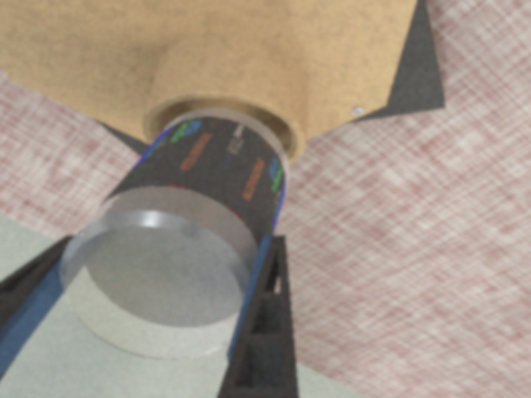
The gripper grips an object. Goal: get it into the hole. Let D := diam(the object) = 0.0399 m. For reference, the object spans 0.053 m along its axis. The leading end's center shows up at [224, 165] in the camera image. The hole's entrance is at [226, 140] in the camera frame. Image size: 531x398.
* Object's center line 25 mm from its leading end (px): [197, 214]
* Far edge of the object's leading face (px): [210, 211]
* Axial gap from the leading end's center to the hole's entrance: 11 mm
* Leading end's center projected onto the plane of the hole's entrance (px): [229, 135]
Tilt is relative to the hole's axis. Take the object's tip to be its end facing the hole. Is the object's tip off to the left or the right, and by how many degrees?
The right, 10°
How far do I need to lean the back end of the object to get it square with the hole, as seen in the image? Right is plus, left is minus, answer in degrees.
10°
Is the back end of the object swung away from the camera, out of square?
No
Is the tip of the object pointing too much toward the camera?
No
